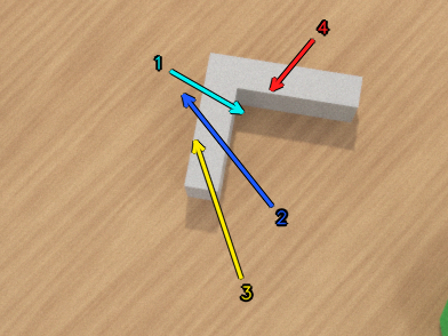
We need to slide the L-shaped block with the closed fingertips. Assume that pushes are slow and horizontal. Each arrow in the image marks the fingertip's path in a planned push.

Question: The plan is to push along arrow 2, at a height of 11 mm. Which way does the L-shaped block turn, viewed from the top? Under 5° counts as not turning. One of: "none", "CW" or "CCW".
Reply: CW
